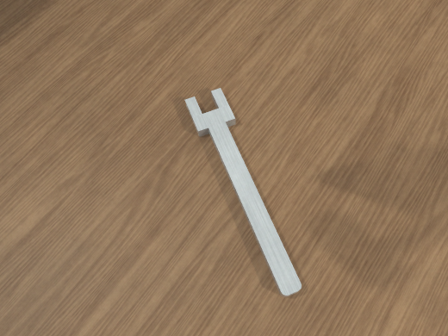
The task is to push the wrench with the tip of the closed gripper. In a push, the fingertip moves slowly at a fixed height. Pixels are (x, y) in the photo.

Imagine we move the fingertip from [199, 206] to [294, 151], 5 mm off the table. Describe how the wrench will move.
It slides, and turns counterclockwise by about 40° (seen from above).
